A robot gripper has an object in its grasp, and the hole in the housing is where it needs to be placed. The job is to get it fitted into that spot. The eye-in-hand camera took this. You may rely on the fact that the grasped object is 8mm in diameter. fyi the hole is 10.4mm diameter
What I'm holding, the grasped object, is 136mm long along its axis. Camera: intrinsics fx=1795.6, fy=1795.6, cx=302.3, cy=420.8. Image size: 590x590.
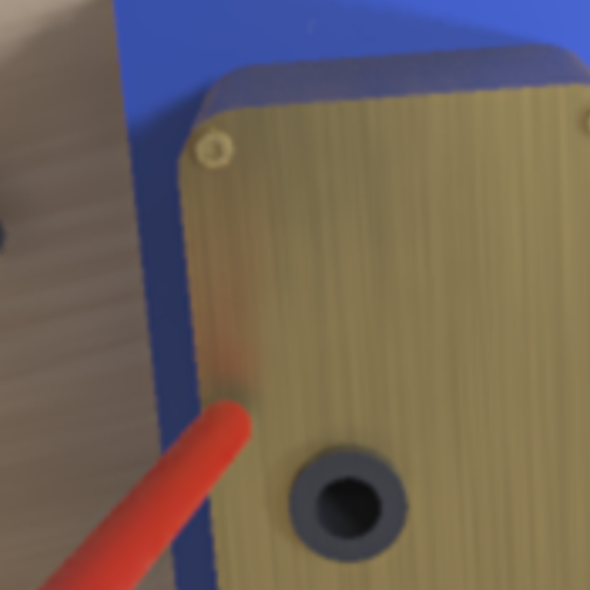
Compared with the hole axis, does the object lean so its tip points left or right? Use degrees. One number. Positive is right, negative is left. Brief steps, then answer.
Tip at [226, 426]
50 mm back along its center line: [142, 524]
If it were straight, that would be at [203, 558]
The difference has a component of 63.4 px left
At about 8.08 px/mm, that's 63.4 / 8.08 = 7.8 mm
Its rear end leans asin(7.8 / 50) = 9° that way, so its tip points right
Final answer: 9
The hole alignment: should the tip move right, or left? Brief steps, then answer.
Tip at [226, 426], hole at [348, 508]
Gap along the axis ≈ 2.3 mm
Pushed straight in, it lands at [226, 421]
Its miss has a component of 127.0 px left
Scale that way ≈ 6.55 px/mm
Offset = 127.0 / 6.55 = 19.4 mm
Final answer: Right
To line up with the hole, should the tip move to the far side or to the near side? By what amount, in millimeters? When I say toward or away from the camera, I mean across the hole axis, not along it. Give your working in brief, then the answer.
Tip at [226, 426], hole at [348, 508]
Gap along the axis ≈ 2.3 mm
Pushed straight in, it lands at [226, 421]
Its miss has a component of 78.4 px to the near side
Scale that way ≈ 6.14 px/mm
Offset = 78.4 / 6.14 = 12.8 mm
Final answer: 12.8 mm to the far side
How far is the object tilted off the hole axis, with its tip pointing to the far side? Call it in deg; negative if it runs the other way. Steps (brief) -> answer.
Tip at [226, 426]
50 mm back along its center line: [142, 524]
If it were straight, that would be at [203, 558]
The difference has a component of 26.9 px to the near side
At about 7.46 px/mm, that's 26.9 / 7.46 = 3.6 mm
Its rear end leans asin(3.6 / 50) = 4° that way, so its tip points to the far side
Final answer: 4
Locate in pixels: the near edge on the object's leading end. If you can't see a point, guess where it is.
[227, 400]
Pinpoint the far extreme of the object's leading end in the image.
[224, 452]
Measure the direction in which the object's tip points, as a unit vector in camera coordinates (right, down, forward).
[0.17, -0.24, 0.96]
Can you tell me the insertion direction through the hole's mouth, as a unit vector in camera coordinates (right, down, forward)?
[0.01, -0.32, 0.95]
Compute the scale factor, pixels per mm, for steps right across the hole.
6.5
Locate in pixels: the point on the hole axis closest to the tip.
[348, 513]
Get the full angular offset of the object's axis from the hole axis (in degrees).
10
